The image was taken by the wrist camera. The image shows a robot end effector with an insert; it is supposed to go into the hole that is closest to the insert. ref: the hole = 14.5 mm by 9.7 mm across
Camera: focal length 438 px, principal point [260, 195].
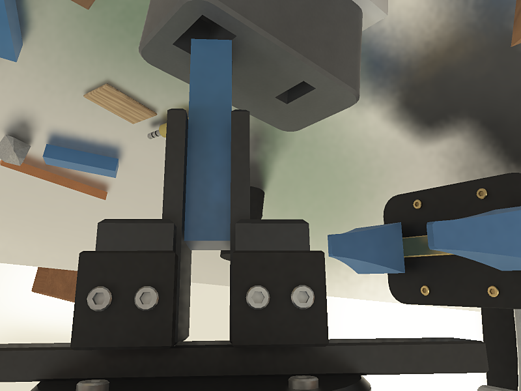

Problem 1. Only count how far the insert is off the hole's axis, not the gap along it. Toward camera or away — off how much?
1.7 mm away from the camera.

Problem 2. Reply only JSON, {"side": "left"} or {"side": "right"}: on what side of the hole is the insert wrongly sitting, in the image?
{"side": "right"}

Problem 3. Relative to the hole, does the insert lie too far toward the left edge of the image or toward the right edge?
It lies too far toward the right edge.

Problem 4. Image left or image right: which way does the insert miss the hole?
Image right

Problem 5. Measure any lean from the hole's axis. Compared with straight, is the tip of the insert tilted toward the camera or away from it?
The tip is tilted 3.4° toward the camera.

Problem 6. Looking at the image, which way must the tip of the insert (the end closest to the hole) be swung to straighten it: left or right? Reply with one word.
right

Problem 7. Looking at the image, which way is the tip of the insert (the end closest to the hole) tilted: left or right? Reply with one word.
left

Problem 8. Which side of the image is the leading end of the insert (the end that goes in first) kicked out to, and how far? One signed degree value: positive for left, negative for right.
7.7°

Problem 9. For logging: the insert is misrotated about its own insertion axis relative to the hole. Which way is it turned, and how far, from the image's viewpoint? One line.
counterclockwise 35.0 degrees
